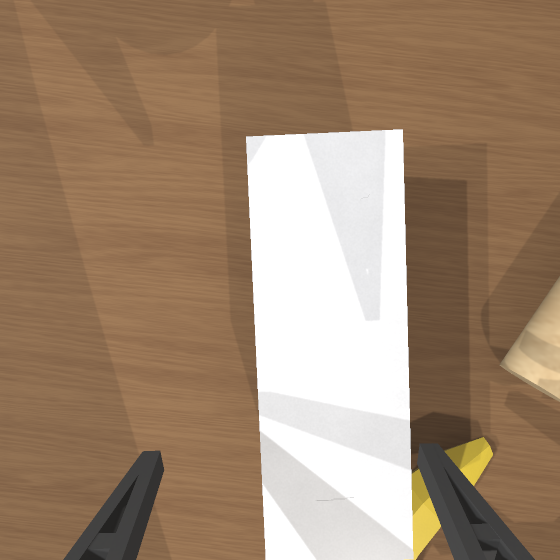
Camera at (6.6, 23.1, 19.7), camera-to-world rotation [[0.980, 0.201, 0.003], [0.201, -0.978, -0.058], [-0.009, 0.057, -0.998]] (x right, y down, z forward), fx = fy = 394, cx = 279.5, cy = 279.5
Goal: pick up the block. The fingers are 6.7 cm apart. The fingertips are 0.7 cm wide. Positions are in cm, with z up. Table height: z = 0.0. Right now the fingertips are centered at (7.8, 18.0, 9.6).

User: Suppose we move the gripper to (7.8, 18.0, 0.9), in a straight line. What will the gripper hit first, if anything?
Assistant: The block

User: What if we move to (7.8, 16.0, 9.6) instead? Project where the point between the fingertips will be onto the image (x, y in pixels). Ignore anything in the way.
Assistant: (274, 531)

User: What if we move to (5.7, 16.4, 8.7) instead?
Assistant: (206, 481)

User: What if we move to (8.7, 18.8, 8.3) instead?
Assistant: (325, 413)

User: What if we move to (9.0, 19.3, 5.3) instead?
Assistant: (328, 371)
